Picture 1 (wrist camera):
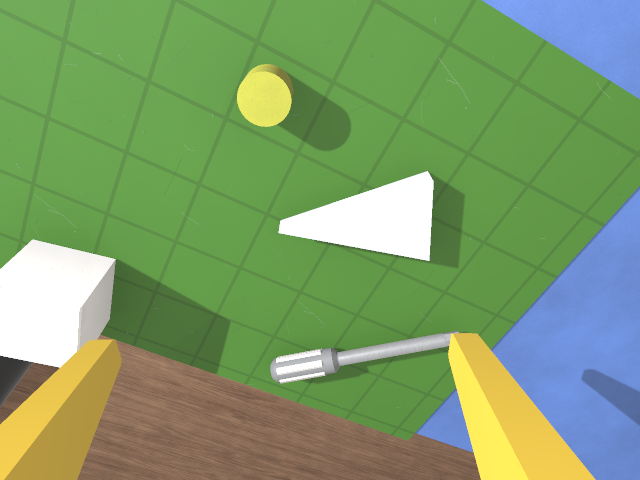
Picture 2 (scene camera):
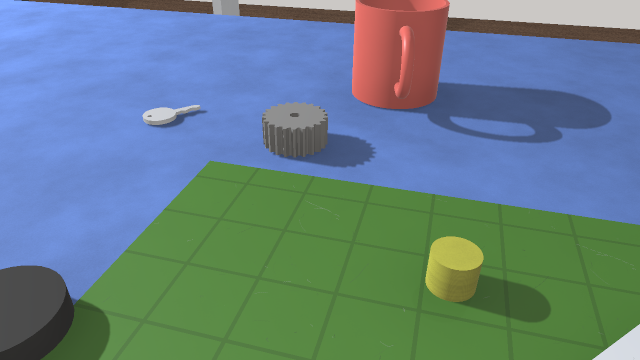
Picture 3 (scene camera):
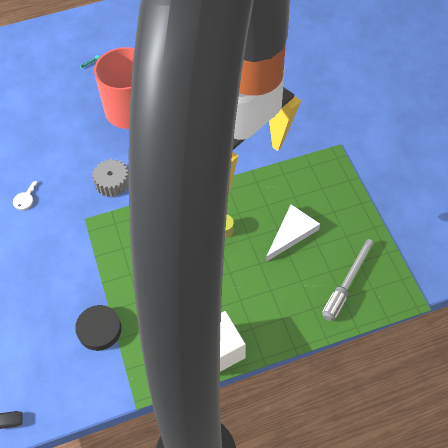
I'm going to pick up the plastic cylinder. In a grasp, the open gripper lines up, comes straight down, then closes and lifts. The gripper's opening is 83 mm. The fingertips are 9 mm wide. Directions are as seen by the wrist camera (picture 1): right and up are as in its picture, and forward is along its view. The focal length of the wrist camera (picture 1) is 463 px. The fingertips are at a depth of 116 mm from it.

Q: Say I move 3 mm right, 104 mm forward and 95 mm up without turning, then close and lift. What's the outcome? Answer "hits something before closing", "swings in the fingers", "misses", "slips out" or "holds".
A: holds

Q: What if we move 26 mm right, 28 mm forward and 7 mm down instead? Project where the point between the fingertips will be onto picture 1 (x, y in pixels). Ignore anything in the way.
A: [374, 347]

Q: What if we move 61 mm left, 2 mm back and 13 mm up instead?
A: [36, 295]

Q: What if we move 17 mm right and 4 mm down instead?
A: [351, 363]

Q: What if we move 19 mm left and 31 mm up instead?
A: [209, 223]
